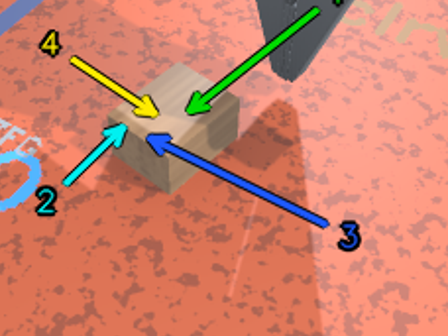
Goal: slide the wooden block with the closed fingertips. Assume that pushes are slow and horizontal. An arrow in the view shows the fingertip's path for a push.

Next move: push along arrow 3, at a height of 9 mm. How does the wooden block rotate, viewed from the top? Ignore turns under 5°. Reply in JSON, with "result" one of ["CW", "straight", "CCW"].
{"result": "CW"}
